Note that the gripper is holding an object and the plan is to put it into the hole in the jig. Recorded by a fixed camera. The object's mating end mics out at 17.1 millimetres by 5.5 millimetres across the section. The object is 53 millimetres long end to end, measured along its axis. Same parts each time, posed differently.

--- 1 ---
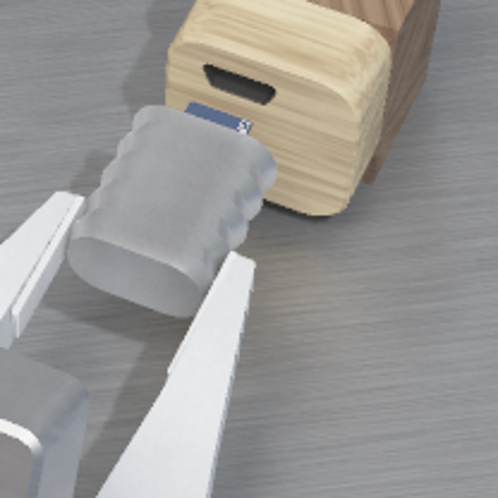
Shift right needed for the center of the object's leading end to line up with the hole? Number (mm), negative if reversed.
0.0

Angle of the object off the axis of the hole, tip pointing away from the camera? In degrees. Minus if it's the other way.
0

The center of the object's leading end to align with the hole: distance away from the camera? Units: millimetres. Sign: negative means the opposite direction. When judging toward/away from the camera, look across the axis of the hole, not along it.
0.0

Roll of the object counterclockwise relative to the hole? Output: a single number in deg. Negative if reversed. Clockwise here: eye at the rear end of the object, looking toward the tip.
0
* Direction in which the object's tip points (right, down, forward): [0.43, -0.78, 0.46]

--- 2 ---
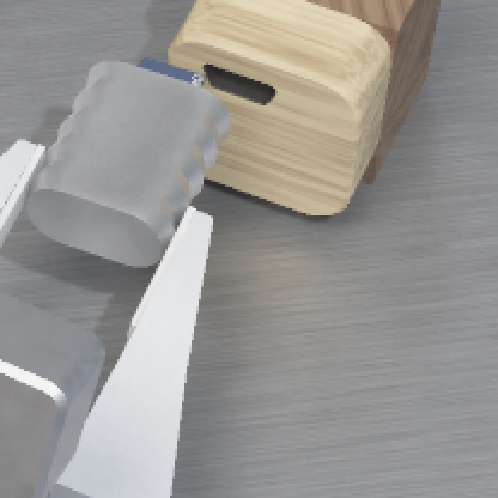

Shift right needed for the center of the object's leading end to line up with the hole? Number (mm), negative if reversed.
15.8

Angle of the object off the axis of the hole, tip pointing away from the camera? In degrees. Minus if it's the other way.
1

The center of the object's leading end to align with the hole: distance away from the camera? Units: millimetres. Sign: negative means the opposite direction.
-6.1

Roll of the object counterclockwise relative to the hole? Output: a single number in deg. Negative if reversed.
0
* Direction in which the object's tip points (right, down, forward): [0.40, -0.78, 0.48]

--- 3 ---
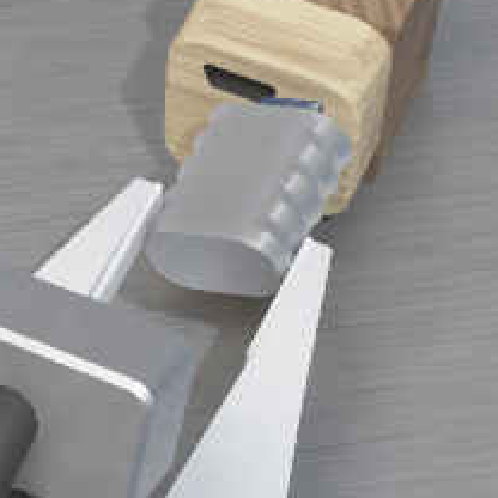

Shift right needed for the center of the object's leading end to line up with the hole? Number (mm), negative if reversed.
-14.9

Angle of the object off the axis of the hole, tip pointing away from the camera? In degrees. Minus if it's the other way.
0

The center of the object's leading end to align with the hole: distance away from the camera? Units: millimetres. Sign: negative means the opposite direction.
3.6

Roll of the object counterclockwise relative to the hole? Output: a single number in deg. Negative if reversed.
21
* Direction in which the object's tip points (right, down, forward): [0.43, -0.78, 0.46]

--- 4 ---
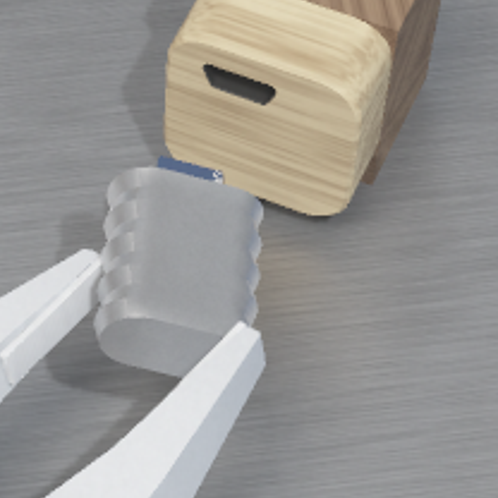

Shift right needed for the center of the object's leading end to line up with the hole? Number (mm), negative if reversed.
1.1

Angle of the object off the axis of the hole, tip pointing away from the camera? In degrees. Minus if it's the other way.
6

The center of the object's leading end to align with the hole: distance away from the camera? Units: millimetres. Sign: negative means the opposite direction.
1.3

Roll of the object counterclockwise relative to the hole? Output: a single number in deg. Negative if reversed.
-17
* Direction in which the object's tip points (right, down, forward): [0.10, -0.85, 0.51]
